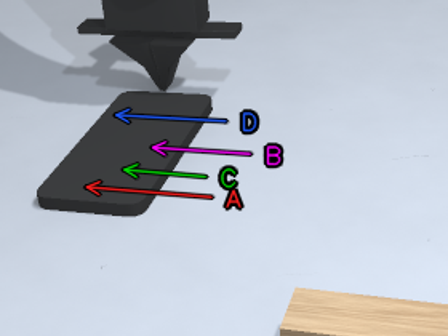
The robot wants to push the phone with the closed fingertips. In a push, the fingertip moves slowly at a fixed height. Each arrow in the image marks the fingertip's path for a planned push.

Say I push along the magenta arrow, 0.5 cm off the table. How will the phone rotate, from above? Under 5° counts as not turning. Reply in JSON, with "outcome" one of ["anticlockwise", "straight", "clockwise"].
{"outcome": "straight"}
